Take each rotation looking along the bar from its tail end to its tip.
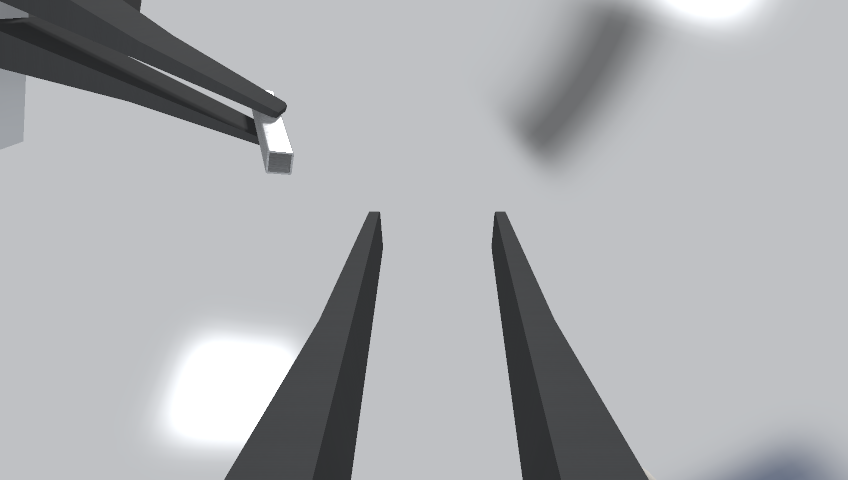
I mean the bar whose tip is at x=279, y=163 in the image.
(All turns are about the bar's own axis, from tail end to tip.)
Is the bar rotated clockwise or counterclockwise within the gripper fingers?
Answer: clockwise

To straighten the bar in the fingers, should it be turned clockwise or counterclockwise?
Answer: counterclockwise
